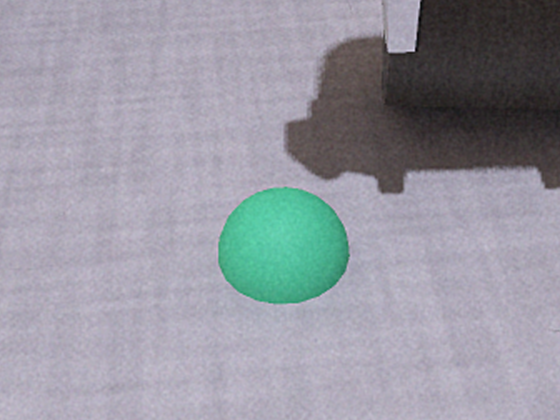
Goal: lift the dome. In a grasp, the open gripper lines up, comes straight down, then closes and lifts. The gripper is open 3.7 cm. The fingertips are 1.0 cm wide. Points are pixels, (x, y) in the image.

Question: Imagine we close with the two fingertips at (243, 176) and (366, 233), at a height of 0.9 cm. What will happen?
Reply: It slips out of the fingers as they lift.
